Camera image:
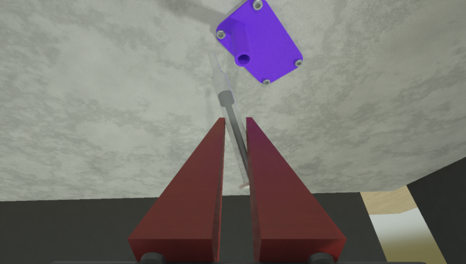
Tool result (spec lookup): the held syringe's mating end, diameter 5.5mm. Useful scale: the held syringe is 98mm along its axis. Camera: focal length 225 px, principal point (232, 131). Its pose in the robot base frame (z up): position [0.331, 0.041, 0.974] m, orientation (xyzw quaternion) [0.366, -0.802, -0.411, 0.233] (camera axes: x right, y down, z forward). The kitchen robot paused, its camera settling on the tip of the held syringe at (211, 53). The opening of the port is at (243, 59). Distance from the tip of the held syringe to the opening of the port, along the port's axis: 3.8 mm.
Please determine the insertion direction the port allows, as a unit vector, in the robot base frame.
[0.00, 0.00, -1.00]
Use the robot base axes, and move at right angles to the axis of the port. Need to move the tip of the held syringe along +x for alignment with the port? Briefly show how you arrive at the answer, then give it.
Move right ≈ 20.1 mm, along [-0.57, -0.82, 0.00]
Move to the far side ≈ 10.1 mm, along [-0.82, 0.57, 0.00]
x: 20.1 × -0.57 + 10.1 × -0.82 = -19.7 mm
So: No
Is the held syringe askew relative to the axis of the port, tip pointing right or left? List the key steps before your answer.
Tip at (211, 53)
50 mm back along its center line: (235, 126)
If it were straight, that would be at (213, 118)
The difference has a component of 19.7 px right
At about 1.95 px/mm, that's 19.7 / 1.95 = 10.1 mm
Its rear end leans asin(10.1 / 50) = 12° that way, so its tip points left
So: Left
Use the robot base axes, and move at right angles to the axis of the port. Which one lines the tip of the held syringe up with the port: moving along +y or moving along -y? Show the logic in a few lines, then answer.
Move right ≈ 20.1 mm, along [-0.57, -0.82, 0.00]
Move to the far side ≈ 10.1 mm, along [-0.82, 0.57, 0.00]
y: 20.1 × -0.82 + 10.1 × 0.57 = -10.7 mm
So: -y
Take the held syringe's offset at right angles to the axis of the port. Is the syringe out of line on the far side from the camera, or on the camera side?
On the camera side, 10.1 mm.
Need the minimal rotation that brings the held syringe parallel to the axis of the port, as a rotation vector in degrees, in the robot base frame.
[-2, 18, 0]
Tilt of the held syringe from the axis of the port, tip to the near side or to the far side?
Near side
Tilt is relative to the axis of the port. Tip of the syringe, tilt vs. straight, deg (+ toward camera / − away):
14°
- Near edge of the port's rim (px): (243, 54)
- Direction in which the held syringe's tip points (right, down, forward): [-0.29, -0.90, 0.33]
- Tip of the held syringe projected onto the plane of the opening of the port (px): (211, 49)
